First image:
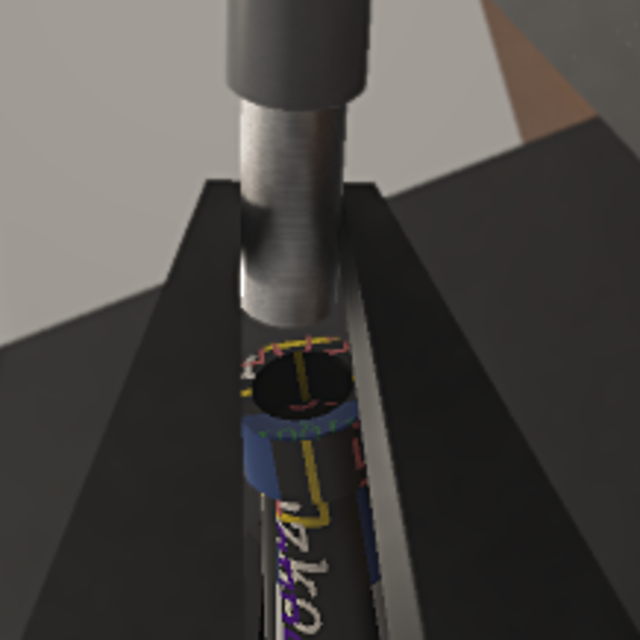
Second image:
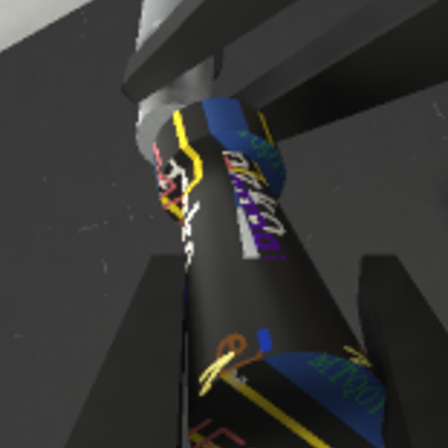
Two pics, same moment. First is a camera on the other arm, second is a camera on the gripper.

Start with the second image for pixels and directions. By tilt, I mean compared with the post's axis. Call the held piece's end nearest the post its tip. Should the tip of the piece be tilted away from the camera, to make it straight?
Yes
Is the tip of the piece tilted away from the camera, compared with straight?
No
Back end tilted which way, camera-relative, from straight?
Away from the camera.
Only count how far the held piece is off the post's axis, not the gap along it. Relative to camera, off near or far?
Near
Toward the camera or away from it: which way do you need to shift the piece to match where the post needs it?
Away
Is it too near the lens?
Yes
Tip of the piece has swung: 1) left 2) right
1
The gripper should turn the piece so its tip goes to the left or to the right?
So the tip goes to the right.
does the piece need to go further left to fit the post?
yes
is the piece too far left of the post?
no
